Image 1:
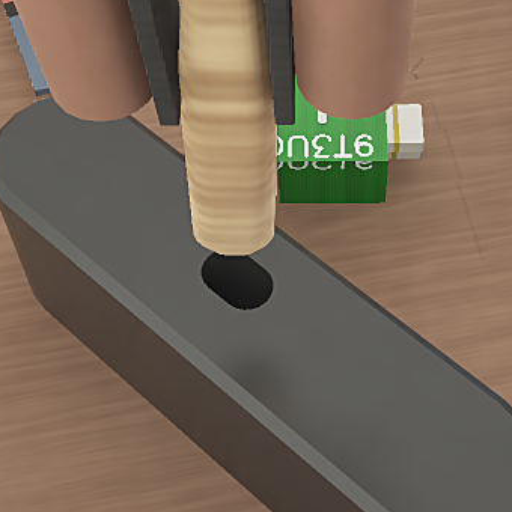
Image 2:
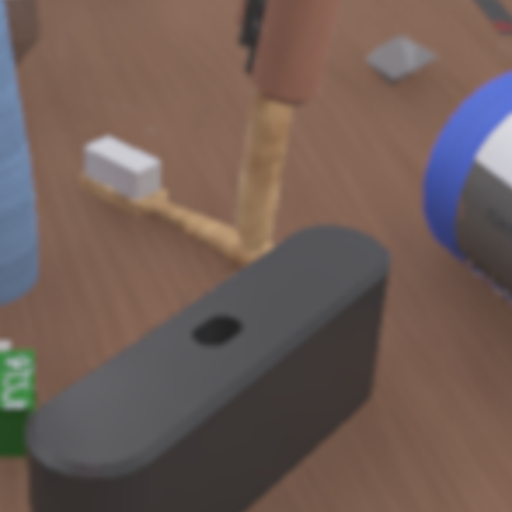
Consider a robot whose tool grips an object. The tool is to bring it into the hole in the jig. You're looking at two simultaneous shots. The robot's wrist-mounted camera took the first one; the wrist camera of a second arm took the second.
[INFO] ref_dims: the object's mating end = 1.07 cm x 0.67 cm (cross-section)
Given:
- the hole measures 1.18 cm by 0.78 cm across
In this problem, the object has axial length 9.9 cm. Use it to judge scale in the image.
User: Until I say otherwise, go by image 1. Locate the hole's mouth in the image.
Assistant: (237, 278)
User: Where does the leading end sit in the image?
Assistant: (234, 241)
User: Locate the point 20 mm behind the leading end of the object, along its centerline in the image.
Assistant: (231, 164)
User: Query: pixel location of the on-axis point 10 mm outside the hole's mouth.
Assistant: (233, 242)
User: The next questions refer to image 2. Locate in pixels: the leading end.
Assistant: (250, 244)
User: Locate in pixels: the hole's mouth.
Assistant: (217, 330)
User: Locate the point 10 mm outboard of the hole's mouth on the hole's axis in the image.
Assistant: (220, 288)
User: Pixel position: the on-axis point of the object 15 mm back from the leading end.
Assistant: (261, 172)
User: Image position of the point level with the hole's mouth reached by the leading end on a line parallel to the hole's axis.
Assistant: (244, 327)
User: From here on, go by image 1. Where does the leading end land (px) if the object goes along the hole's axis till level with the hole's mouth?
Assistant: (242, 311)
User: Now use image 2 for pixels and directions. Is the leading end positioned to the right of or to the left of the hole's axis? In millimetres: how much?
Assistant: 5 mm right
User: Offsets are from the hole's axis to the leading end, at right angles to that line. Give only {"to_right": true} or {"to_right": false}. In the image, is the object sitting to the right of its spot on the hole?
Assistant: {"to_right": true}
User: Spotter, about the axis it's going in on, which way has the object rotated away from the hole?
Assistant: Counterclockwise
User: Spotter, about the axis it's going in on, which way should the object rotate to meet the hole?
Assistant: Clockwise
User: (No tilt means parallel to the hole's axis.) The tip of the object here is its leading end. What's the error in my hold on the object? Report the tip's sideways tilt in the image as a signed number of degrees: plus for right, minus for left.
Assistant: -4.5°
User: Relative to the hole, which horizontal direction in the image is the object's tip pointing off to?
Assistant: Left
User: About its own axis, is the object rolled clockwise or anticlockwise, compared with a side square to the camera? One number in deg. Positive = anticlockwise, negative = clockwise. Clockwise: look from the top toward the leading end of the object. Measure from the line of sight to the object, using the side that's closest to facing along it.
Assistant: 10.5
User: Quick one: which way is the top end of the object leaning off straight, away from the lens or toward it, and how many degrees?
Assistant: Away from the lens, 3.1°
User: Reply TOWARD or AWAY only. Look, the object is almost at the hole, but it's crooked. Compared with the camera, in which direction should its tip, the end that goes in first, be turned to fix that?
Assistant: AWAY
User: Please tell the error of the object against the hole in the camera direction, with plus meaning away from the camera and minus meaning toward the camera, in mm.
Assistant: +2 mm
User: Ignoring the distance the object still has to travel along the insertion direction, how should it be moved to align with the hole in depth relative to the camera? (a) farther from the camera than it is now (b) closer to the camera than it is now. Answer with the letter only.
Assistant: b
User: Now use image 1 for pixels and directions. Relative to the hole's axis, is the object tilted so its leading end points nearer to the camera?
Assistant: no
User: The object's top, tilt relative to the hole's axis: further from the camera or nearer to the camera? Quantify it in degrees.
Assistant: 5.2° nearer
